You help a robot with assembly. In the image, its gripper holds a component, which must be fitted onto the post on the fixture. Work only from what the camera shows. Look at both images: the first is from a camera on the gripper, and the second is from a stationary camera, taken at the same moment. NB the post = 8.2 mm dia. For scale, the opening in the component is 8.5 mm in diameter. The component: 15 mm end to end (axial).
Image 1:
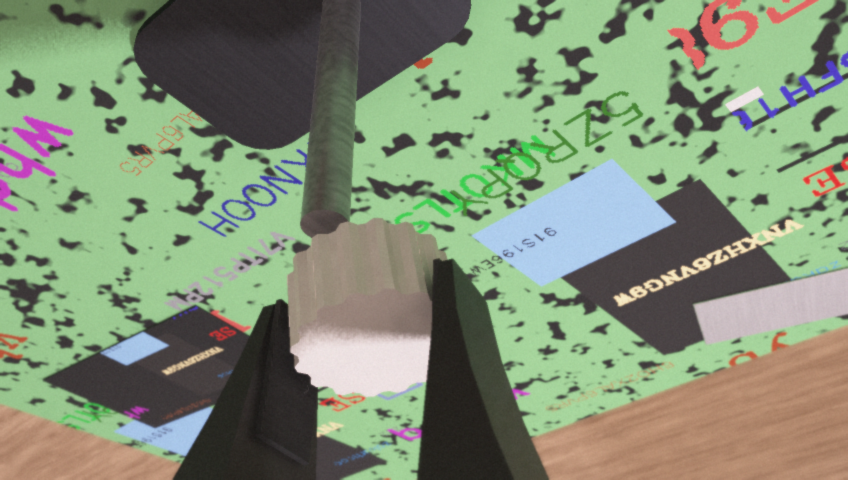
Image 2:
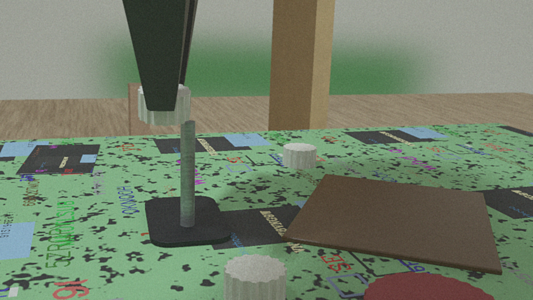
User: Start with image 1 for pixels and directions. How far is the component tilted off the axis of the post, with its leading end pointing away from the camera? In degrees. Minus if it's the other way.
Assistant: +7
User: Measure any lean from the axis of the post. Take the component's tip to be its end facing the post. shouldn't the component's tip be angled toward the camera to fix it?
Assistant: yes
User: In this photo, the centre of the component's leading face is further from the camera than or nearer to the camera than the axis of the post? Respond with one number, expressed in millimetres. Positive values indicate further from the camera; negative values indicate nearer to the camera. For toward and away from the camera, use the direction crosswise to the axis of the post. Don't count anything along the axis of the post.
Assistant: +10.1
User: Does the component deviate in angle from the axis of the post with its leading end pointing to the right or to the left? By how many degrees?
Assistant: Left, 7 degrees
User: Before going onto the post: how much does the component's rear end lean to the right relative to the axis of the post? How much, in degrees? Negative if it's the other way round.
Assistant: +7
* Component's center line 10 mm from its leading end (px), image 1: (375, 321)
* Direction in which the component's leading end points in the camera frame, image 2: [-0.08, 0.91, 0.41]
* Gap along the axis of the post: 2.6 mm
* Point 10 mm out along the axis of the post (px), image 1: (321, 275)
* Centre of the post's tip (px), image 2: (187, 121)
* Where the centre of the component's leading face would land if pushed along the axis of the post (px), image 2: (164, 121)
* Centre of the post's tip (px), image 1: (324, 225)
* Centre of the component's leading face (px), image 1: (368, 276)
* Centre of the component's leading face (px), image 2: (164, 116)
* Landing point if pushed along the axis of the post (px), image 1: (369, 264)
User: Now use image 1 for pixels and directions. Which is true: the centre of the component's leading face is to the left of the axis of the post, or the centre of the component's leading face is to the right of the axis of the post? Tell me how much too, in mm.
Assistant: Right, 7.8 mm
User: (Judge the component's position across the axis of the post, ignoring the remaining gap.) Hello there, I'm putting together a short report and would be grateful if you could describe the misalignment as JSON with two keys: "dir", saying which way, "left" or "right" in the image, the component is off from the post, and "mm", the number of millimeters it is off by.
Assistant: {"dir": "right", "mm": 7.8}
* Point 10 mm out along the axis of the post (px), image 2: (188, 103)
